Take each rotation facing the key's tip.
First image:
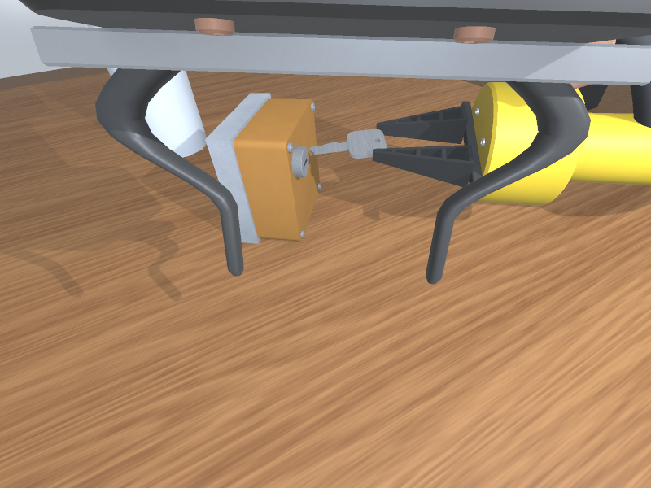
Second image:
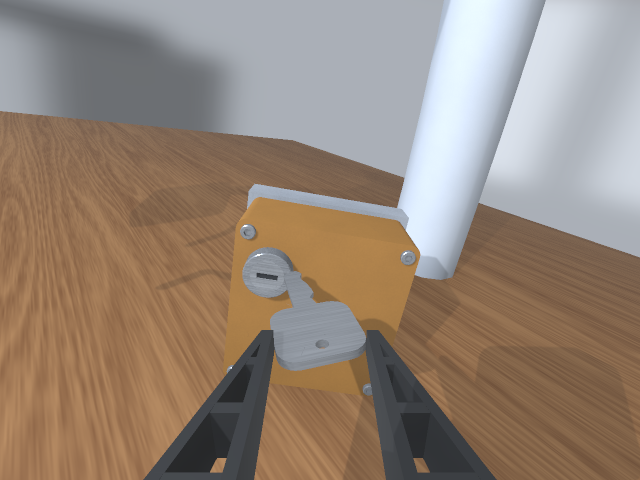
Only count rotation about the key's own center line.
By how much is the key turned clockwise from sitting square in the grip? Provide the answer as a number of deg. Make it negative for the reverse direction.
3
